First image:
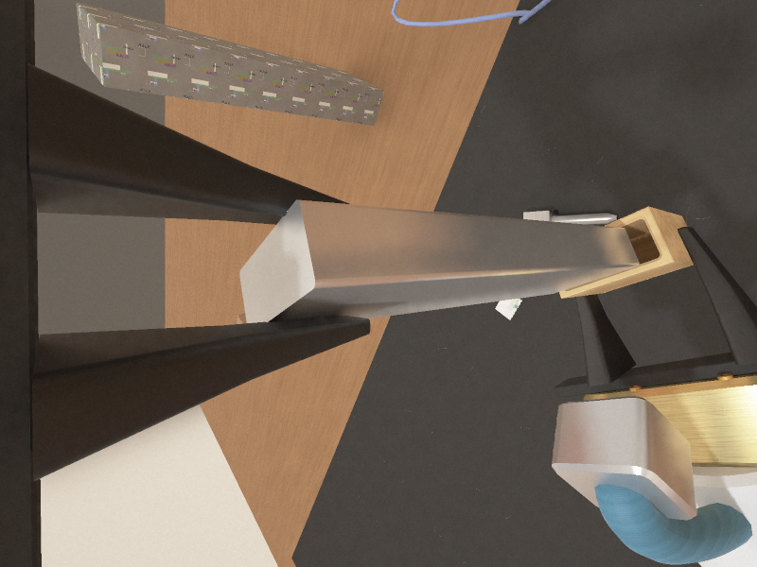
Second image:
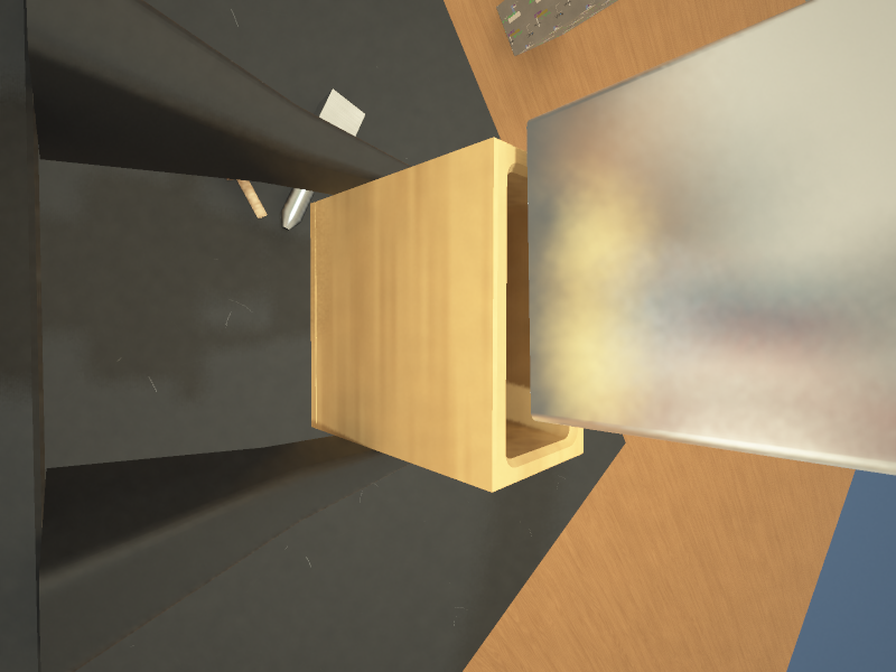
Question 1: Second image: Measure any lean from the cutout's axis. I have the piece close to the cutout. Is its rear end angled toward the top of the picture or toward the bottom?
Top

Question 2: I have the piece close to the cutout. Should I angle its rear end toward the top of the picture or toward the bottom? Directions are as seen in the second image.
Bottom

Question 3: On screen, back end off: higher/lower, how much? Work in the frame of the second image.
Higher, 2°

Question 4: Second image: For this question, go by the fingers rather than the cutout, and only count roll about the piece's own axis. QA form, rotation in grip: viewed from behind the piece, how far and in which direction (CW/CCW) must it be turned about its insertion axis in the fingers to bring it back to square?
20° CW

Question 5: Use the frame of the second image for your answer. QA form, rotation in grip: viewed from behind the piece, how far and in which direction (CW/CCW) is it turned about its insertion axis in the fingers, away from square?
20° CCW

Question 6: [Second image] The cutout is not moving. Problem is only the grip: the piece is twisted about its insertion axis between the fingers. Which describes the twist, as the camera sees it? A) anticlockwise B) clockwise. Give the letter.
A

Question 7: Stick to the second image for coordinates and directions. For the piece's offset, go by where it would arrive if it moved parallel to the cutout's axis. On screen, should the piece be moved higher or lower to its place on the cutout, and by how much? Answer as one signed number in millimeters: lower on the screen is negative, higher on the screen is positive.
-6 mm

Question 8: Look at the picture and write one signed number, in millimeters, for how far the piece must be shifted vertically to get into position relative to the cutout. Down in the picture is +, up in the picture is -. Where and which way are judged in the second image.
+6 mm

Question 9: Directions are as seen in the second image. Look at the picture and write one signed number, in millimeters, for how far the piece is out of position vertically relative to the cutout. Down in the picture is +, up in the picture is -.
-6 mm
